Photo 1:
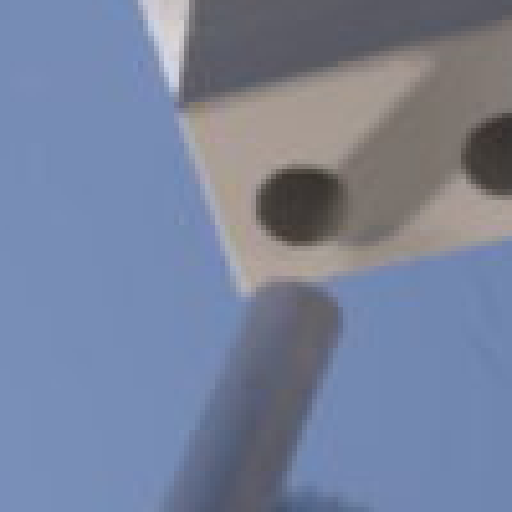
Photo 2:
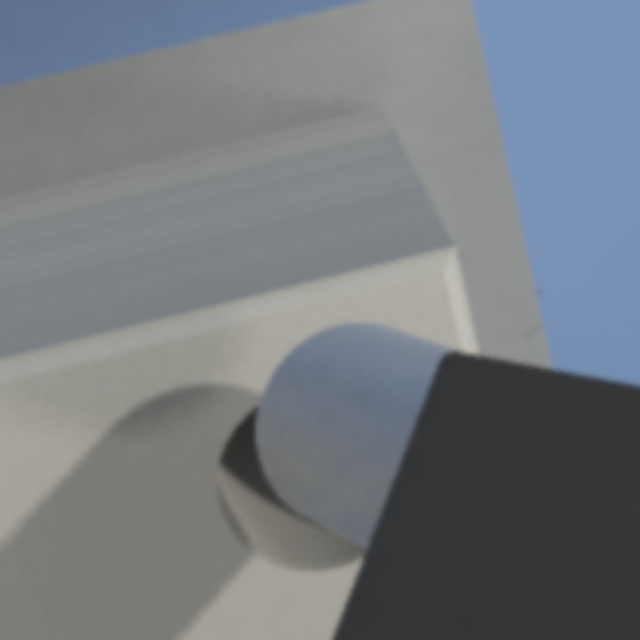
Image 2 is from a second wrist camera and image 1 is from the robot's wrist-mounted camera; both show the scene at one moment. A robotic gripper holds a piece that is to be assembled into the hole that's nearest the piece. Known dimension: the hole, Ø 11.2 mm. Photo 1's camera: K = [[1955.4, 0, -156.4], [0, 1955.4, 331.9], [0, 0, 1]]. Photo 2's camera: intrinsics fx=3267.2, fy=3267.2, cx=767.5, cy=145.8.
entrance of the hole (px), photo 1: (302, 206)
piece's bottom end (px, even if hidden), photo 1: (299, 305)
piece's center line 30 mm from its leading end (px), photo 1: (225, 488)
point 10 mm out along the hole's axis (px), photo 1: (301, 250)
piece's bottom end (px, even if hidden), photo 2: (345, 420)
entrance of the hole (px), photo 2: (315, 479)
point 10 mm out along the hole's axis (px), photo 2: (332, 539)
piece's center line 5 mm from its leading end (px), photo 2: (378, 435)
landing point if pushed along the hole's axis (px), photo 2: (325, 361)
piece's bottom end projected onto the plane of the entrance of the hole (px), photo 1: (300, 256)
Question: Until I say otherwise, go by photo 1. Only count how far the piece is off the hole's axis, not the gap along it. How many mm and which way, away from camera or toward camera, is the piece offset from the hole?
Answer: 7.0 mm away from the camera.
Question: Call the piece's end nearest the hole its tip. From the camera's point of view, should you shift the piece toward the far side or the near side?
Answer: The near side
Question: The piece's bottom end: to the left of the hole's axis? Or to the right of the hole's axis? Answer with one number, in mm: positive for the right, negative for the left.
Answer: -0.1
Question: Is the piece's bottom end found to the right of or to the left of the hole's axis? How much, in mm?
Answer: left, 0.1 mm
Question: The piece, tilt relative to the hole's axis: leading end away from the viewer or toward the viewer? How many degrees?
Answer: toward, 10°
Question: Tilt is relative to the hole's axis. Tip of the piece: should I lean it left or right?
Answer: Left.
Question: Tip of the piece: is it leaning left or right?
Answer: Right.
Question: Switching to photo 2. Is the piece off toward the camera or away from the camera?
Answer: toward the camera
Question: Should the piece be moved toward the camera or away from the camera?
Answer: away from the camera
